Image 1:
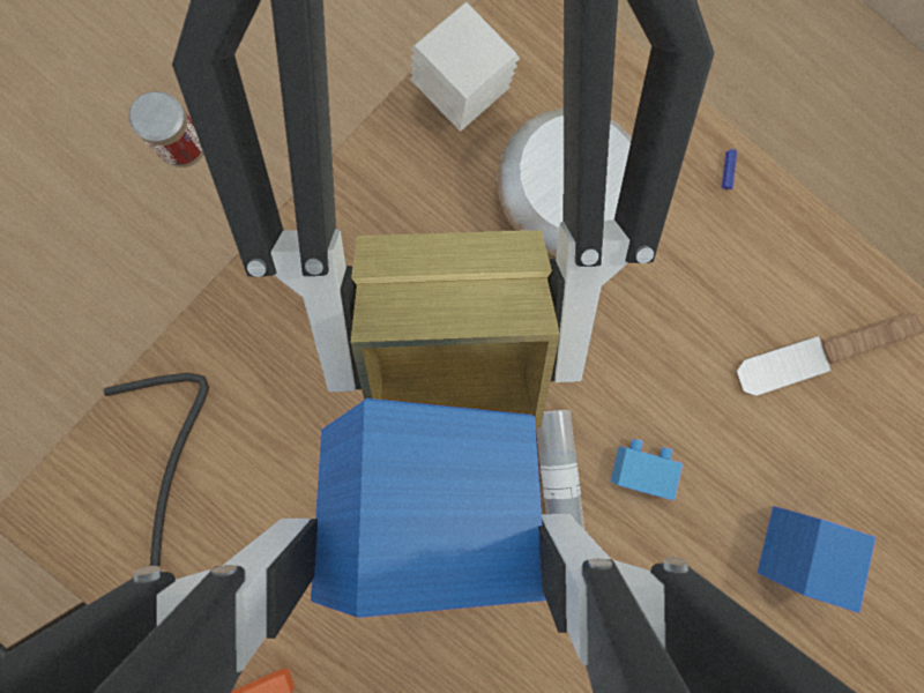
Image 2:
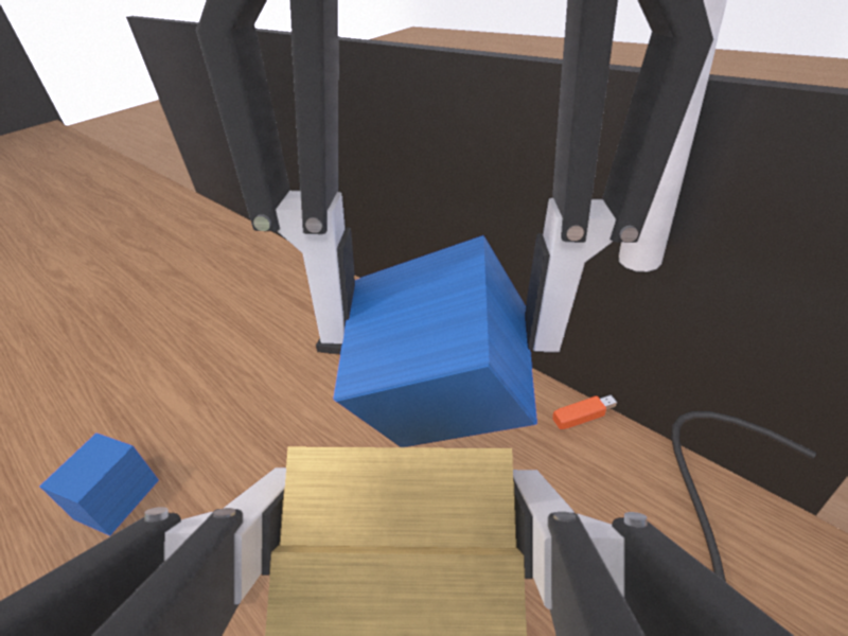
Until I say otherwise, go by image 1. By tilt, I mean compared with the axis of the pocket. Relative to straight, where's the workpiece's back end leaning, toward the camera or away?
It's leaning away from the camera.
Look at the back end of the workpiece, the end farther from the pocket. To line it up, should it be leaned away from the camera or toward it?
Toward it
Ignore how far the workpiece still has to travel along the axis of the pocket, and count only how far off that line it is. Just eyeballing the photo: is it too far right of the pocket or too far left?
It's too far left.
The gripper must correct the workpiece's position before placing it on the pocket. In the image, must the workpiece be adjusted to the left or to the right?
To the right
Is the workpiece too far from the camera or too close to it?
Too far from the camera, by 1.0 mm.
